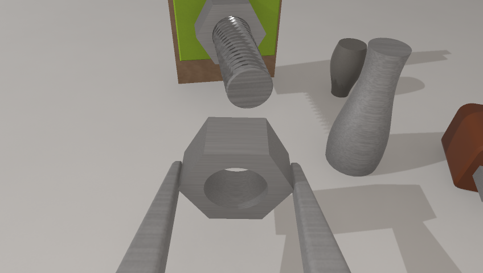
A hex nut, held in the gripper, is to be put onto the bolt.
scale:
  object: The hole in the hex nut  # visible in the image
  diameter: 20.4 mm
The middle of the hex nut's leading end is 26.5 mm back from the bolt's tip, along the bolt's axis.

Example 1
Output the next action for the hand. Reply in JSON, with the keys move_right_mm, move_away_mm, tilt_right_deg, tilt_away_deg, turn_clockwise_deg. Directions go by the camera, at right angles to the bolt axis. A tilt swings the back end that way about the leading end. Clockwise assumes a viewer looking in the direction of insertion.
{"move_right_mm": 11.2, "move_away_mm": -5.6, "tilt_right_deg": 9, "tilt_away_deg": 2, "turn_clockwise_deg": 0}

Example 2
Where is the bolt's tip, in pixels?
[250, 90]

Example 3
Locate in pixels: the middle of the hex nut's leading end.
[236, 152]

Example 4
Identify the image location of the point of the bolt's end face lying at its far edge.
[254, 107]

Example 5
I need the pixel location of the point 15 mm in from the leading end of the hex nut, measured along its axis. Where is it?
[236, 184]

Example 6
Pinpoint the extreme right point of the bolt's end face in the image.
[271, 84]

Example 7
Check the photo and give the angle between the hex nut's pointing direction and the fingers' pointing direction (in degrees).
0 degrees

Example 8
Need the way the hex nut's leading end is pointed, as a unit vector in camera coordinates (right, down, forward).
[0.00, -0.67, 0.75]

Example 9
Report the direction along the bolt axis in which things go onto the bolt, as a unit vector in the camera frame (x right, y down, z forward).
[-0.17, -0.66, 0.74]

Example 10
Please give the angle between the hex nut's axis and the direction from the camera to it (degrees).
45 degrees

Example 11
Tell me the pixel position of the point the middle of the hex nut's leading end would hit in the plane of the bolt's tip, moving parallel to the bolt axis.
[226, 108]

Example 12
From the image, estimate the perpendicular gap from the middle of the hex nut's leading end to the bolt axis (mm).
13 mm
